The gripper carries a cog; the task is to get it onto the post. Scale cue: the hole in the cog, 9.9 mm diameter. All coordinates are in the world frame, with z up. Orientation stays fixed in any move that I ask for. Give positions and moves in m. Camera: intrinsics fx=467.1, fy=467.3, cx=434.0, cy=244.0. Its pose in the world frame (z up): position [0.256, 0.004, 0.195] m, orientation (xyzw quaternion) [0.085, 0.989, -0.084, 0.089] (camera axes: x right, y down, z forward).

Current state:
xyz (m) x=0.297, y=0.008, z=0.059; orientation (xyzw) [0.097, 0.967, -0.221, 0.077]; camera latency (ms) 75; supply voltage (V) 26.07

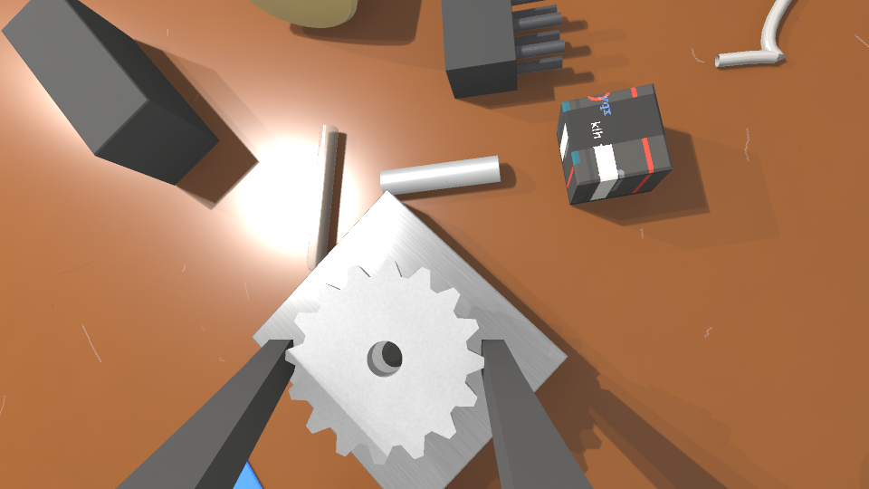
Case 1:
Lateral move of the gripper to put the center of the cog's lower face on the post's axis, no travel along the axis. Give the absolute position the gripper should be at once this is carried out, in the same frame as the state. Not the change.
x=0.300, y=0.008, z=0.059
